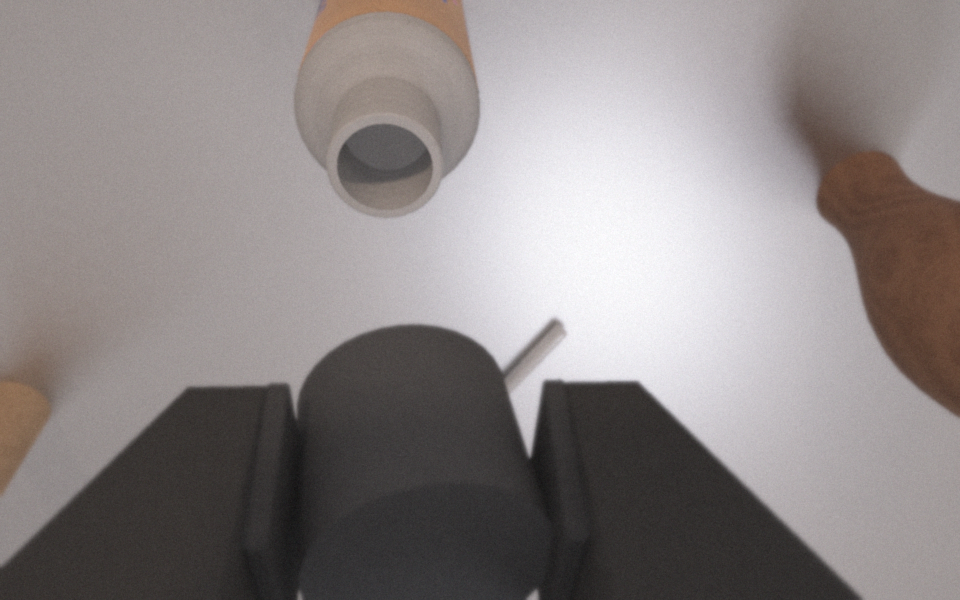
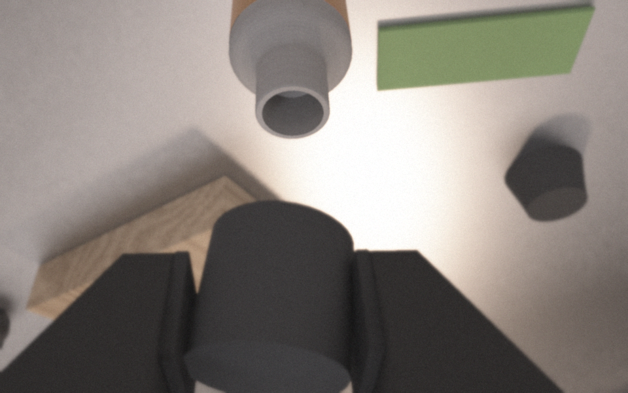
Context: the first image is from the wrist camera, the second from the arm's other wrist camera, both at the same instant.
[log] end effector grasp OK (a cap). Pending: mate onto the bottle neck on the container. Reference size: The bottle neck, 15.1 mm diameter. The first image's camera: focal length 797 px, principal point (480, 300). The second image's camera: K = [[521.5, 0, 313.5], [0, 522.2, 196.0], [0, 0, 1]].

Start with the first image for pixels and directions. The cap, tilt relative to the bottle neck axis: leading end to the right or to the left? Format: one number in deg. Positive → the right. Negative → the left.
-6.9
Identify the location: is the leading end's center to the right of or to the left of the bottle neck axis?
right
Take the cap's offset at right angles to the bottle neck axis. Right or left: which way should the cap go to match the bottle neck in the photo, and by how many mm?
Left, 3 mm
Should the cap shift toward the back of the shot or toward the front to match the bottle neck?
Toward the front
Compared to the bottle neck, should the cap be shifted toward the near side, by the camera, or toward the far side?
Toward the near side, 8 mm.
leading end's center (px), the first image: (403, 404)
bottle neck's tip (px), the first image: (385, 168)
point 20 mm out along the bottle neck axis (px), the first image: (380, 252)
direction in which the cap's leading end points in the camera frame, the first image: [-0.19, -0.59, 0.79]
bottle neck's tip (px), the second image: (292, 114)
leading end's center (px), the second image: (283, 242)
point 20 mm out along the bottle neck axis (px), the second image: (295, 193)
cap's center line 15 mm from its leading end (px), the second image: (270, 340)
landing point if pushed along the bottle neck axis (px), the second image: (281, 81)
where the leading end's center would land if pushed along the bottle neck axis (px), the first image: (404, 223)
